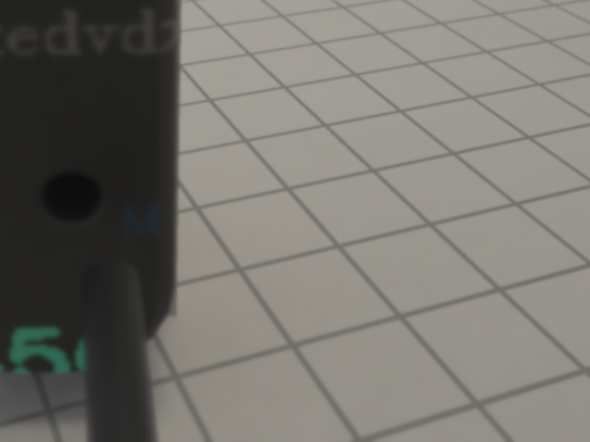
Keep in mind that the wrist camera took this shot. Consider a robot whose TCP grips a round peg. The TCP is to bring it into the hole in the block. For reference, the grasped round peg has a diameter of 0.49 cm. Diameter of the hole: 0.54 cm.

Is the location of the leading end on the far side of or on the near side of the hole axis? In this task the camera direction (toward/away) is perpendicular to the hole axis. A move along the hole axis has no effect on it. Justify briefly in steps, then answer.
Leading end at (109, 277), hole at (71, 201)
Gap along the axis ≈ 5.5 mm
Pushed straight in, it lands at (109, 238)
Its miss has a component of 36.9 px to the far side
Scale that way ≈ 9.1 px/mm
Offset = 36.9 / 9.1 = 4.1 mm
Final answer: Far side

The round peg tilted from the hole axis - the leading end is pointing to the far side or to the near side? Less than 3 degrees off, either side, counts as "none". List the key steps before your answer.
If it were straight, the round peg would be seen about 39° from end-on
It's seen about 38° from end-on
Its tail end leans 39 - 38 = 1° to the near side, so its leading end points to the far side
Final answer: none

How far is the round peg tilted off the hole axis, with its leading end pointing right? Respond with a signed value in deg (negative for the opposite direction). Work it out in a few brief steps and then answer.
Leading end at (109, 277)
10 mm back along its center line: (116, 360)
If it were straight, that would be at (109, 362)
The difference has a component of 6.3 px right
At about 13.0 px/mm, that's 6.3 / 13.0 = 0.5 mm
Its tail end leans asin(0.5 / 10) = 3° that way, so its leading end points left
Final answer: -3

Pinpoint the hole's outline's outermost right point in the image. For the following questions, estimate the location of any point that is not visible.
(101, 201)

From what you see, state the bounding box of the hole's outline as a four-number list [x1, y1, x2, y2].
[42, 176, 101, 225]

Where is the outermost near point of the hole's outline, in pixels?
(72, 176)

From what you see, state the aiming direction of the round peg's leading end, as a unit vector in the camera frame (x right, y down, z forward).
[-0.08, -0.39, 0.92]

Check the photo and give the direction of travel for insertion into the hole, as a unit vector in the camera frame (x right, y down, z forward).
[-0.04, -0.40, 0.91]

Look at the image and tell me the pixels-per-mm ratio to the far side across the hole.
9.3

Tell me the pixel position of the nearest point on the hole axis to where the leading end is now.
(69, 238)
